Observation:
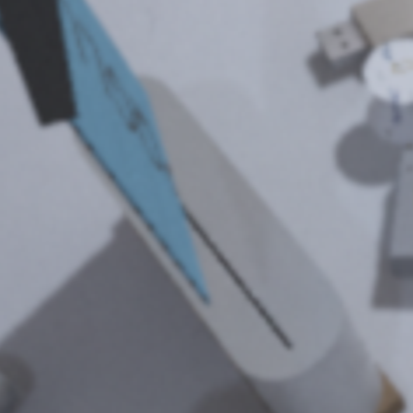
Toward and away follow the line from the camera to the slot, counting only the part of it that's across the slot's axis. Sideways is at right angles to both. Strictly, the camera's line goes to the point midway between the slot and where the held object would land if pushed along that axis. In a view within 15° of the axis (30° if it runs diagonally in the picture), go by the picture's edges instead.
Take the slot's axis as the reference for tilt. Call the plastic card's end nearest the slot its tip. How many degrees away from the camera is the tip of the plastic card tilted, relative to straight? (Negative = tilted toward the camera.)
-5°
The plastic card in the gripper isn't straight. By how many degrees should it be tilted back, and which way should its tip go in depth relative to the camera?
5°, tip away from the camera
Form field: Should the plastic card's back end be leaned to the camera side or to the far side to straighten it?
The back end should be leaned 5° to the camera side.
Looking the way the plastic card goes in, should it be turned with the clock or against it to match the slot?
Against it
